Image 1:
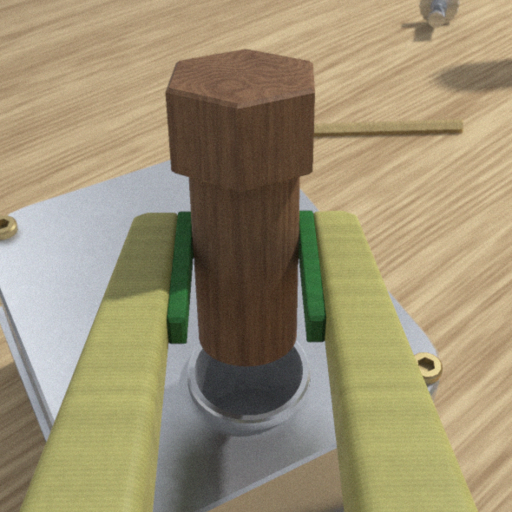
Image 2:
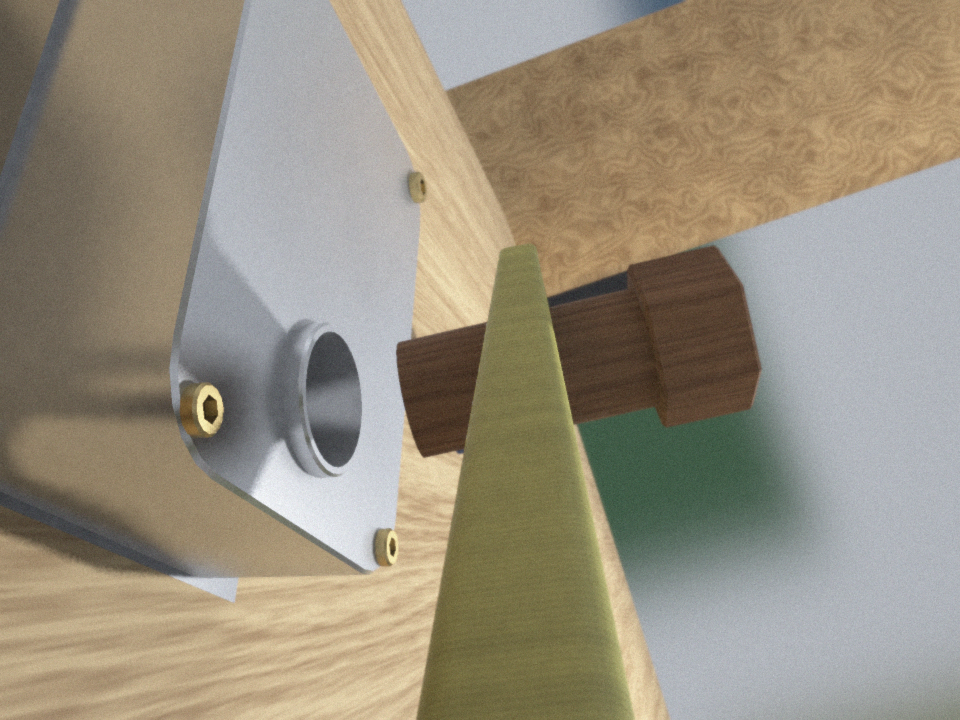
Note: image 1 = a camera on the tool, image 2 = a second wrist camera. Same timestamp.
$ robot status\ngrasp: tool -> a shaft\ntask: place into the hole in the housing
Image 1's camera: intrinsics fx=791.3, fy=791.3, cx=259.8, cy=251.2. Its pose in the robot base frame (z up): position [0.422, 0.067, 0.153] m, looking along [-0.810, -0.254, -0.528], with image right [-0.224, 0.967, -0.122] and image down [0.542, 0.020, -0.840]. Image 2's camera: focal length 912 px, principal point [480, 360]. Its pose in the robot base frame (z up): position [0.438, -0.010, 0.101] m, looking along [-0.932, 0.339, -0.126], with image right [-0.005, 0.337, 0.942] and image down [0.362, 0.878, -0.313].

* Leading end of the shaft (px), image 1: [247, 334]
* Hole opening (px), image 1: [248, 368]
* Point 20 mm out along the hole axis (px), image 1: [247, 292]
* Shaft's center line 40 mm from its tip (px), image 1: [242, 98]
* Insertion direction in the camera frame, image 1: [0.00, 0.70, 0.72]
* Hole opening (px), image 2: [335, 399]
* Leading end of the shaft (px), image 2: [412, 399]
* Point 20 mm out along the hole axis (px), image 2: [475, 388]
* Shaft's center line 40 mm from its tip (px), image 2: [709, 332]
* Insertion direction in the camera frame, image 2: [-0.96, 0.08, 0.25]
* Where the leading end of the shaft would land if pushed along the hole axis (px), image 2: [332, 405]
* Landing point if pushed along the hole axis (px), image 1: [248, 376]
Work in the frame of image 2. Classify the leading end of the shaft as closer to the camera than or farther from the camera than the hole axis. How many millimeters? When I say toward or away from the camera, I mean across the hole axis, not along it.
Closer, 1 mm
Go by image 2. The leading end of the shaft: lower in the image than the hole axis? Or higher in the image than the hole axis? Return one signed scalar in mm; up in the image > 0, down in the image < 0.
-1
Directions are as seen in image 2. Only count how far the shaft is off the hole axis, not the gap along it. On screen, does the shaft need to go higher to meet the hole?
Yes
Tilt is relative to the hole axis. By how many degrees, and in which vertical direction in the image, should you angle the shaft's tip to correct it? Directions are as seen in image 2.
9° up
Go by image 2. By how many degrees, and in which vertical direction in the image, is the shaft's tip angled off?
9° down
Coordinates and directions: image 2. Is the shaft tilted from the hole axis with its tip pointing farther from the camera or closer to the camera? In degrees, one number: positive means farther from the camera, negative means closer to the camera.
-10
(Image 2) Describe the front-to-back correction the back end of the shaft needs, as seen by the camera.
Leaning toward the camera
